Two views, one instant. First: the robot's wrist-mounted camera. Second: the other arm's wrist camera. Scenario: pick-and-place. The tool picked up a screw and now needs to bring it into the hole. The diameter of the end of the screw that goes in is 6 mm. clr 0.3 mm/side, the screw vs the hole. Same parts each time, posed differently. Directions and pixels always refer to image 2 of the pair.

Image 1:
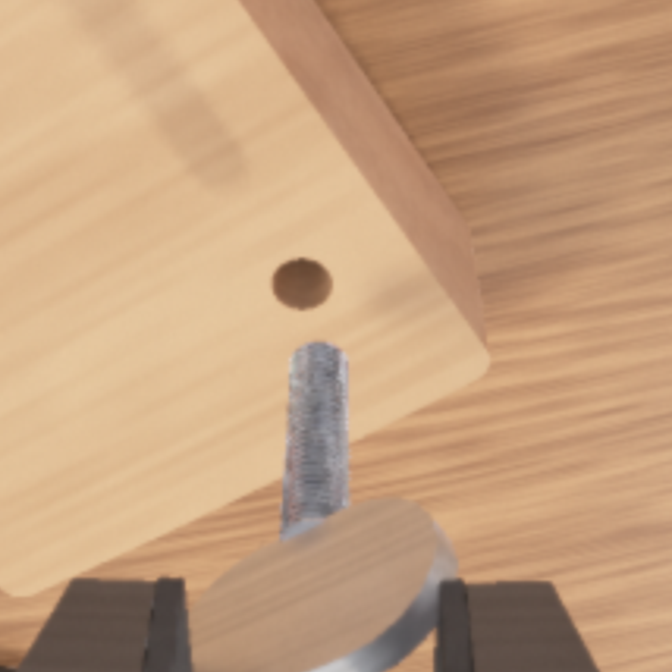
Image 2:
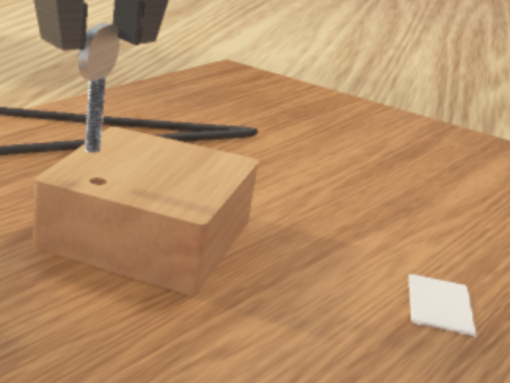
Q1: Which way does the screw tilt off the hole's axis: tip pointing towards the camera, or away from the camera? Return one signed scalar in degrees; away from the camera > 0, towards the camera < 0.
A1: 0
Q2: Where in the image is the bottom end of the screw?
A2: (92, 150)
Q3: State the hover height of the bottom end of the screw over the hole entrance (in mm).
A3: 11.6

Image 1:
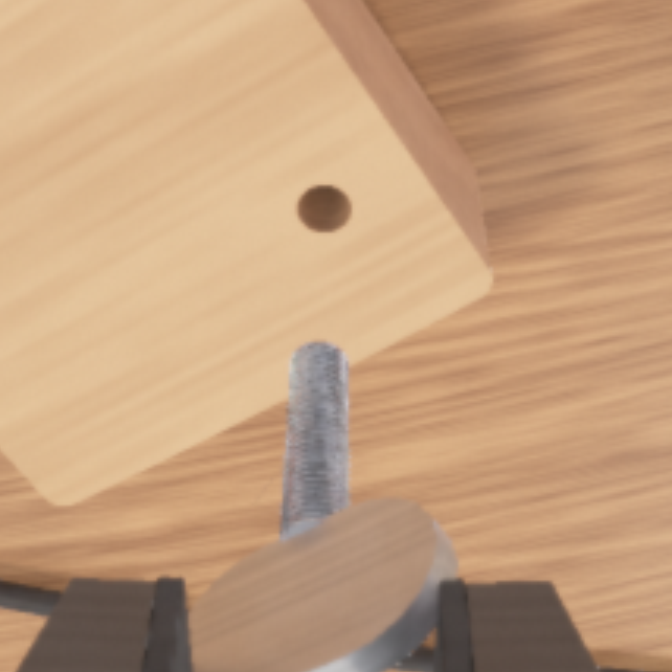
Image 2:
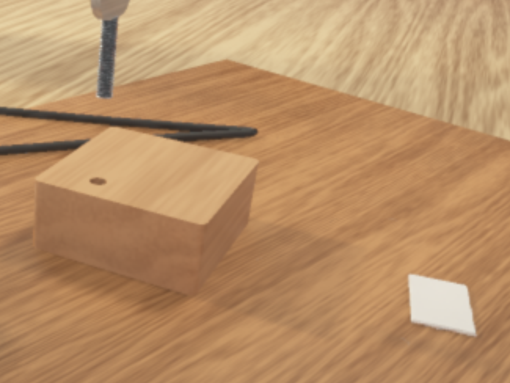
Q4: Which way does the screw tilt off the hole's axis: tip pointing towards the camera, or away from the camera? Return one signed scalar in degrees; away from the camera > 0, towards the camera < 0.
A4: 0
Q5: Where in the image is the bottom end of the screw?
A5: (104, 96)
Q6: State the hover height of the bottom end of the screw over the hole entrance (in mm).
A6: 32.1
